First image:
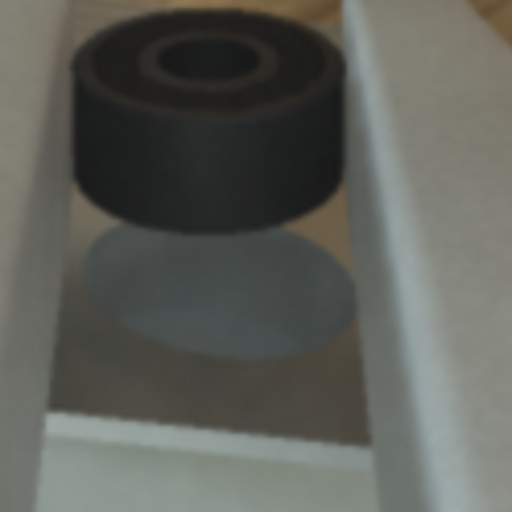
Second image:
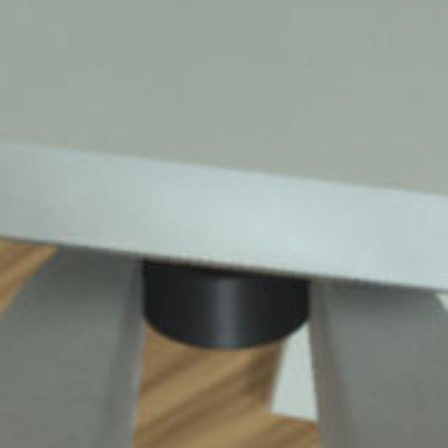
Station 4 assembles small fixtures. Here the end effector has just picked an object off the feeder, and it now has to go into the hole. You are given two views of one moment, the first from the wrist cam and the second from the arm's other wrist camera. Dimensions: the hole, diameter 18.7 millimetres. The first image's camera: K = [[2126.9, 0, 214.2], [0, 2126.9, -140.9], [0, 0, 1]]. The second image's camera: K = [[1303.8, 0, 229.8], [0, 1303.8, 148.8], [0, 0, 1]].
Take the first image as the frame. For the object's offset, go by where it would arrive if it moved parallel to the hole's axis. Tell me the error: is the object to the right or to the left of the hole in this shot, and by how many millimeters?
To the left, 2.0 millimeters

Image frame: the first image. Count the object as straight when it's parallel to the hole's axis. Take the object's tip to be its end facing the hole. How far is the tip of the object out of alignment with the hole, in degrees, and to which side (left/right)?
8 degrees, right

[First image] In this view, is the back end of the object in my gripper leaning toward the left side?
Yes

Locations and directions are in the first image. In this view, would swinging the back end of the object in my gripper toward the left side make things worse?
Yes

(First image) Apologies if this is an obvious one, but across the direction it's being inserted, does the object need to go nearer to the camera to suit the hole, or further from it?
nearer

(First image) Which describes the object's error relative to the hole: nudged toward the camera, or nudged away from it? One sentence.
It's nudged away from the camera.

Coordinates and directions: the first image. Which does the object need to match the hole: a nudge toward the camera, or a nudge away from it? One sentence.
It needs a nudge toward the camera.
